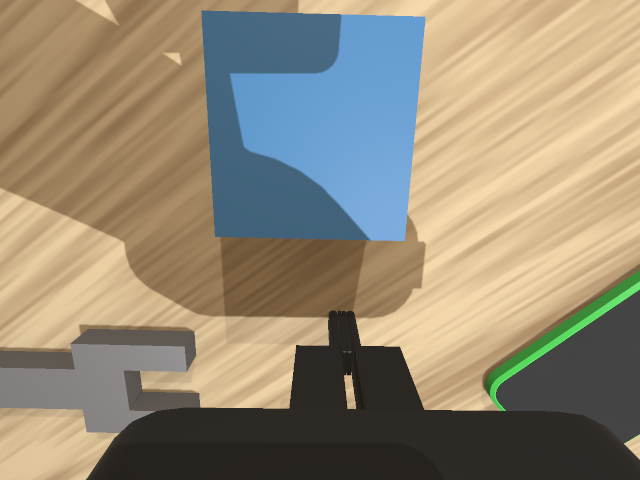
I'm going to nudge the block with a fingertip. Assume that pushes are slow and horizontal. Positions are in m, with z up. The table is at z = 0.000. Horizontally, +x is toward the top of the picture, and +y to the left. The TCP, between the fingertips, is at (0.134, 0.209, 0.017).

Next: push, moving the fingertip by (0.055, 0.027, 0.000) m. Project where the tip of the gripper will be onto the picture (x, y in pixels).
(268, 184)

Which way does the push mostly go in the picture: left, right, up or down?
up

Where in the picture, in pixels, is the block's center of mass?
(313, 136)

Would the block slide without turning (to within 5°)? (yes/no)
no
